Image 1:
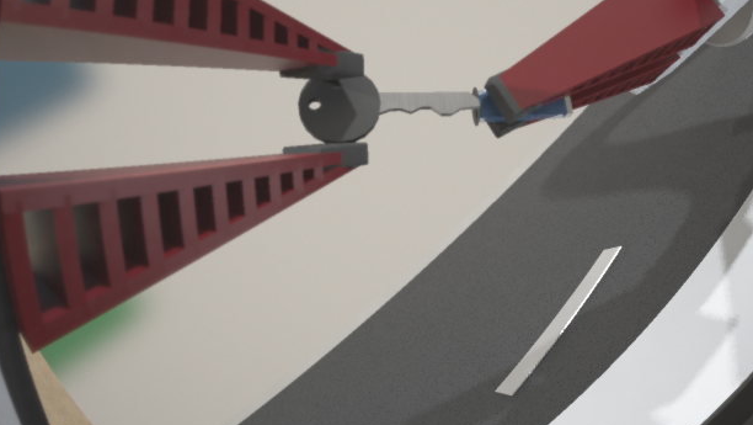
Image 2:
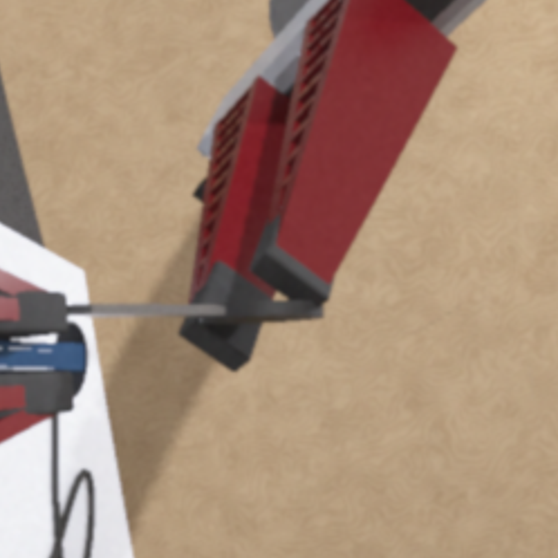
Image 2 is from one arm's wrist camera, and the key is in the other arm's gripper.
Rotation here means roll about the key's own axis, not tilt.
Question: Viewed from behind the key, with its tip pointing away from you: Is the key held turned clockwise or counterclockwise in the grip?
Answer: counterclockwise
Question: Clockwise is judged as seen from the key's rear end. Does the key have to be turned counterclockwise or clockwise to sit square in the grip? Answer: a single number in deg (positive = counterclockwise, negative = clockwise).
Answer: -24
